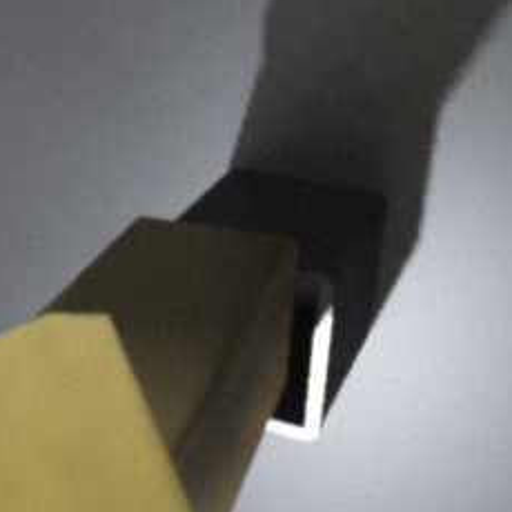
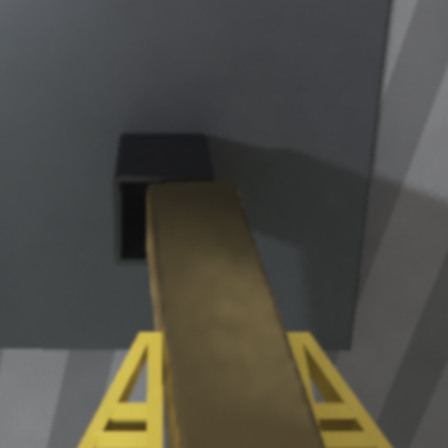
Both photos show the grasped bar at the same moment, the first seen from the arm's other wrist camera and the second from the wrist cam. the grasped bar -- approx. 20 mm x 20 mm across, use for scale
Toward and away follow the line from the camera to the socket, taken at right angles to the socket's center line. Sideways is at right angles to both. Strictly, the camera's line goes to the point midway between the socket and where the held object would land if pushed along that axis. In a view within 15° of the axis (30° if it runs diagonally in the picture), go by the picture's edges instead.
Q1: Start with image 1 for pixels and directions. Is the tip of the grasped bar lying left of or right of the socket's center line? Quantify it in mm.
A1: 5.0 mm left
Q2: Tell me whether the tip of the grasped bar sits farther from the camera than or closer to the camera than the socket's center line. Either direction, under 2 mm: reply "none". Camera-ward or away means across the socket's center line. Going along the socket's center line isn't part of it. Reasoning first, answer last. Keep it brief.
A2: Image 1: leading end at (209, 304), socket at (232, 340)
Image 2: leading end at (190, 219), socket at (163, 221)
Let g be the gap along the axis, d the offset away from image 1's camera, and s the offset to the right in image 1
s ≈ -5.0 mm
In image 1 it looks -1.8 mm out along the axis: 0.6 g + 0.8 d + 0.03 s = -1.8
In image 2 it looks -0.5 mm out along the axis: 0.49 g - 0.46 d + 0.74 s = -0.5
Solving: g = 2.7 mm, d = -4.1 mm
Answer: Closer
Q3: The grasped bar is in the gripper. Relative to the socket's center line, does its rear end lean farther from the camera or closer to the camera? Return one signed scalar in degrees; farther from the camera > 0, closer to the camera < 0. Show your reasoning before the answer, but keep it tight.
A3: If it were straight, the grasped bar would be seen about 36° from end-on
It's seen about 28° from end-on
Its rear end leans 36 - 28 = 8° closer to the camera, so its leading end points farther from the camera
Answer: -8
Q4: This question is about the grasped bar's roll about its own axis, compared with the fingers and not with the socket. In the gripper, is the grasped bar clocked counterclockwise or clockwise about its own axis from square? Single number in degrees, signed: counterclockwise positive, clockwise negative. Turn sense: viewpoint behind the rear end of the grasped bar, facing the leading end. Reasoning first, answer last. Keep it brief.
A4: Across its leading end, its midline runs from (130, 290) to (291, 318)
Square in the fingers, that would run from (130, 291) to (291, 317)
So it's rolled about 0°
Answer: 0
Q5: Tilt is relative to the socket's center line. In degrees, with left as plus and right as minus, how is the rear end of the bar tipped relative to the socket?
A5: -4°
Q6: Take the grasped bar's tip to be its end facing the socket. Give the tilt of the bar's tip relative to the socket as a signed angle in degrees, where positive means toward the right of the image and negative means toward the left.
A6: -4°
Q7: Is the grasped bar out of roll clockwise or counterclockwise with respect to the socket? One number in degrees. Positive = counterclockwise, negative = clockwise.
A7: 0
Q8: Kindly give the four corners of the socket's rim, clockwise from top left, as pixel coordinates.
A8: (158, 250), (320, 285), (305, 430), (156, 388)
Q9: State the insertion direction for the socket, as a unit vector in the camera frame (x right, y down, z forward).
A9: [0.44, -0.41, 0.80]
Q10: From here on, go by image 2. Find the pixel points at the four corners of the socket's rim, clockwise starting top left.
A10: (119, 181), (209, 182), (206, 260), (120, 260)
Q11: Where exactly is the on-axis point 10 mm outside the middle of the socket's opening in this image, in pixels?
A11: (164, 244)
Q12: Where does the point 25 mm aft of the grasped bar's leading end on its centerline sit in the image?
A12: (206, 294)
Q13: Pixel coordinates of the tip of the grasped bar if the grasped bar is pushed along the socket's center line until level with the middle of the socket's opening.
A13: (190, 213)
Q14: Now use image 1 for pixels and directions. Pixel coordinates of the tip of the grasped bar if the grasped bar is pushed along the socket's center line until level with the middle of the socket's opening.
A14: (217, 294)
